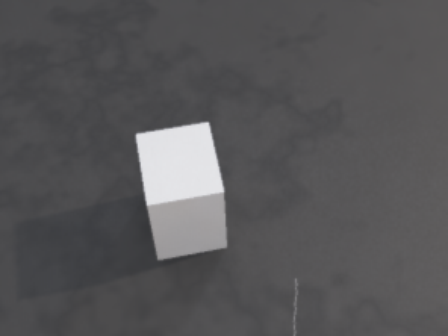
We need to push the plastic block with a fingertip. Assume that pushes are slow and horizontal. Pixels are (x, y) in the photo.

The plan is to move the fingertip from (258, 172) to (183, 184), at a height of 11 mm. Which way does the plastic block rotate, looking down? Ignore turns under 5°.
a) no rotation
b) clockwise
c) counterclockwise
c
